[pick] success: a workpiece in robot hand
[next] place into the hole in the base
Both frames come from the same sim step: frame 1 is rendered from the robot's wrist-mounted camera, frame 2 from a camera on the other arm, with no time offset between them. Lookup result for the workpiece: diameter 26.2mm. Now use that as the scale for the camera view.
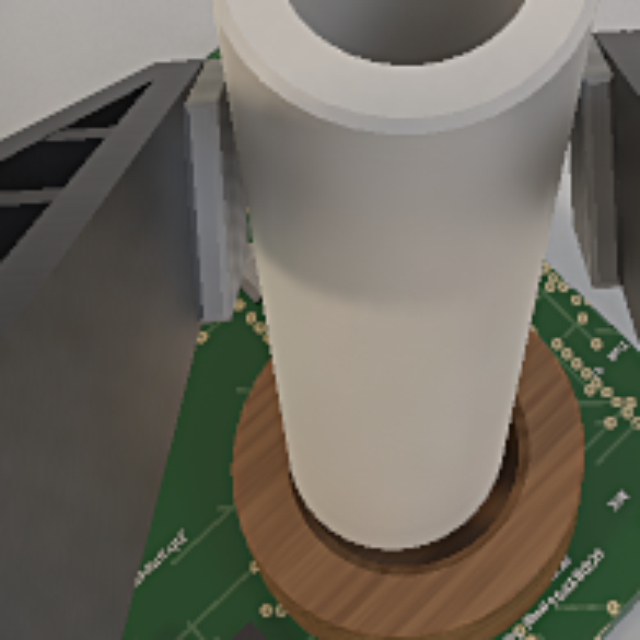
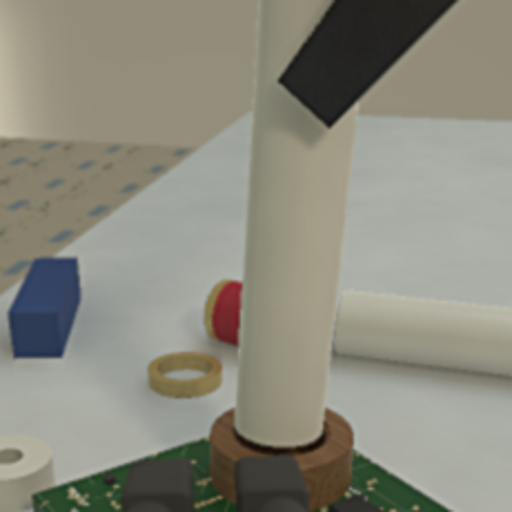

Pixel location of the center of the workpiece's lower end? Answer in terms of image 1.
(397, 438)

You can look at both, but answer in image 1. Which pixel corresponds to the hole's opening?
(409, 451)

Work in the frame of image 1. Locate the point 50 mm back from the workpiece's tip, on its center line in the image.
(400, 309)

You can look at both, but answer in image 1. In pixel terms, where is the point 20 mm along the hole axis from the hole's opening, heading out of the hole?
(404, 398)

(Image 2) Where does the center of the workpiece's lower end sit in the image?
(278, 425)

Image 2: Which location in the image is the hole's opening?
(281, 431)

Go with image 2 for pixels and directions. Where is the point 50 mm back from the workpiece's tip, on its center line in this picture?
(292, 260)

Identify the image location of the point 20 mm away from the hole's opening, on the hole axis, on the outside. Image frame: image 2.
(283, 370)

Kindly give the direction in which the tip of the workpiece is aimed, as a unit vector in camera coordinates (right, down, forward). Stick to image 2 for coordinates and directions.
[-0.05, 0.87, 0.49]

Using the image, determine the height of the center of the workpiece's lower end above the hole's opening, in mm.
2.6 mm

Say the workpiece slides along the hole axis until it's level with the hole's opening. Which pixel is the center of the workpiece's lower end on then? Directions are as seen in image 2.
(278, 433)

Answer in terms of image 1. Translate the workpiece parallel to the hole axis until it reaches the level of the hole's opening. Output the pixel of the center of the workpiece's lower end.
(397, 444)

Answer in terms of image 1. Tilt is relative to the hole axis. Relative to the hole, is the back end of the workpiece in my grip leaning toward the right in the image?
Yes

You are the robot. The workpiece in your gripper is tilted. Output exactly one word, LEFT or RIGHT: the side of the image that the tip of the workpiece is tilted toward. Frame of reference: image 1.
LEFT

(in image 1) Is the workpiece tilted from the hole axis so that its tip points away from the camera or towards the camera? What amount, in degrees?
Away, 3°

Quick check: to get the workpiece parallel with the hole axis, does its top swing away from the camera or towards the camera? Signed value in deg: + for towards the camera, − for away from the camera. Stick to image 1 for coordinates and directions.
-3

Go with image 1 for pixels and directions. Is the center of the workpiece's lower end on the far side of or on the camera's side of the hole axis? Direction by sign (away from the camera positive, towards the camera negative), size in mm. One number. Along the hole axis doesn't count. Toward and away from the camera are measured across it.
+1.1

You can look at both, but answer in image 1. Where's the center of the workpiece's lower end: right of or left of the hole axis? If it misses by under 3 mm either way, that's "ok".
ok

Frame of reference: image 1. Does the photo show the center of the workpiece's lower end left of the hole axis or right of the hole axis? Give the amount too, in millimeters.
Left, 1.3 mm

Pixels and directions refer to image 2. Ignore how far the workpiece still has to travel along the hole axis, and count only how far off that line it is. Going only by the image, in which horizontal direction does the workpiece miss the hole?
Leftward

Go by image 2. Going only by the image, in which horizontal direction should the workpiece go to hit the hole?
Rightward
